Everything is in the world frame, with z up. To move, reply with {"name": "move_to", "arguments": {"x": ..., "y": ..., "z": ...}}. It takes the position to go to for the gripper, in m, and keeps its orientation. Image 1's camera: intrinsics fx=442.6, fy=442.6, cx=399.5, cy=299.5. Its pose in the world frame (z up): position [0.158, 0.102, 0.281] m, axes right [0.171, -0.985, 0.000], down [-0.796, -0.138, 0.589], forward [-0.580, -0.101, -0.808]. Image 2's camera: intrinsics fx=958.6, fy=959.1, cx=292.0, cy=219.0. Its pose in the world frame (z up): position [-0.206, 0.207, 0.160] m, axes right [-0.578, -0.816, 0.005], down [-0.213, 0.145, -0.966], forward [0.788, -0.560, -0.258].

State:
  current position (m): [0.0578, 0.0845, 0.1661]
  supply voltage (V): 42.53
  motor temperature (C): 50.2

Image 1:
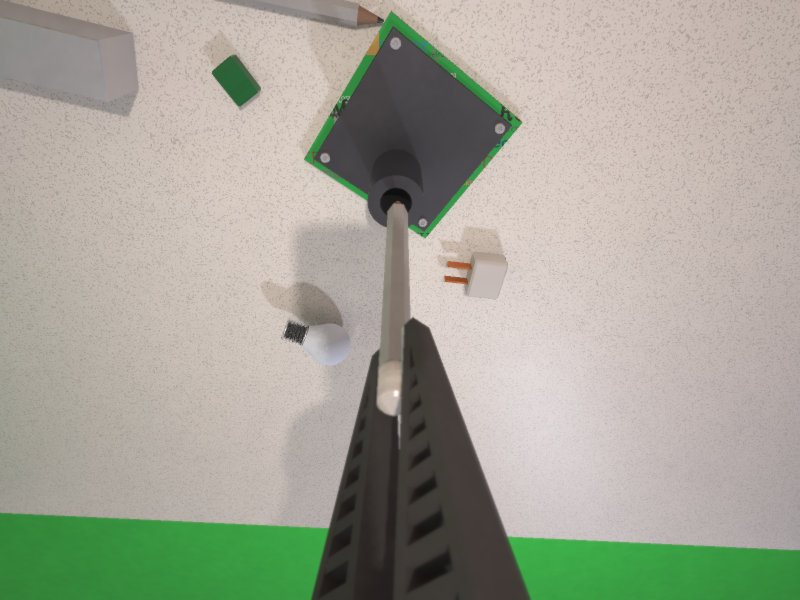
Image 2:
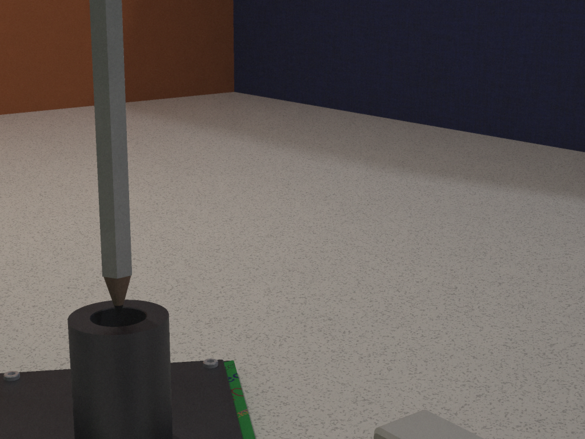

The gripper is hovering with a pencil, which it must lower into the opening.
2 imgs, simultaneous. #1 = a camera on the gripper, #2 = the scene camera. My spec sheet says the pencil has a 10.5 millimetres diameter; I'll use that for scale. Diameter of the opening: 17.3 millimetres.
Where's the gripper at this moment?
[0.0578, 0.0845, 0.1661]
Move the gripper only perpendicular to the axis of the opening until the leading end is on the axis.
{"name": "move_to", "arguments": {"x": 0.0564, "y": 0.0853, "z": 0.1661}}
